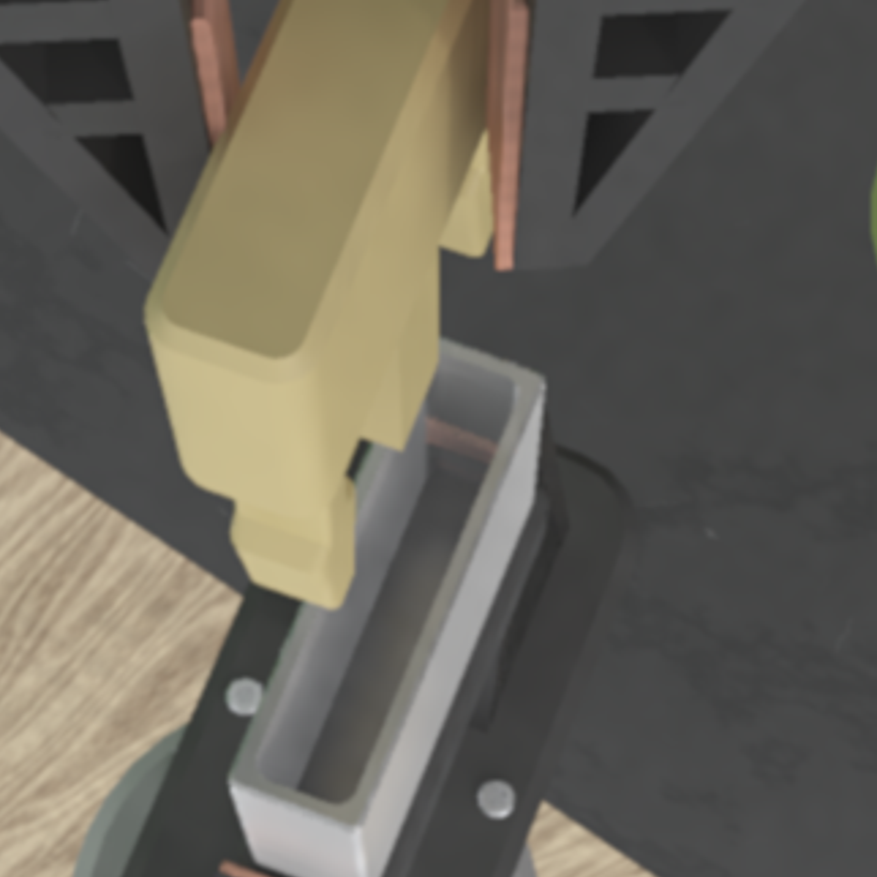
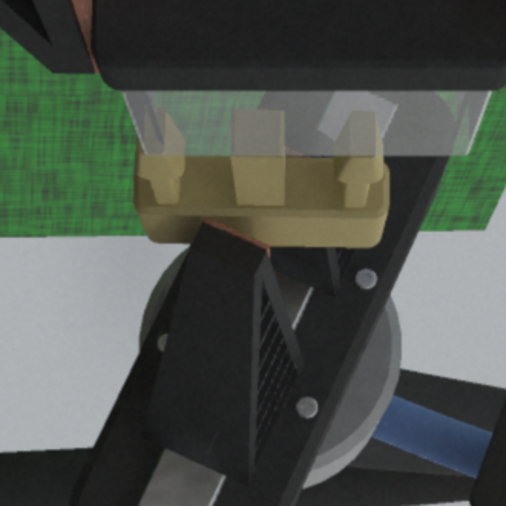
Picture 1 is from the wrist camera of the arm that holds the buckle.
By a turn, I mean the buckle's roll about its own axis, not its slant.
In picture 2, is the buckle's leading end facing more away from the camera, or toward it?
toward
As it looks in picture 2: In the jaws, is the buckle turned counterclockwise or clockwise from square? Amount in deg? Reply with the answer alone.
counterclockwise, 24 degrees
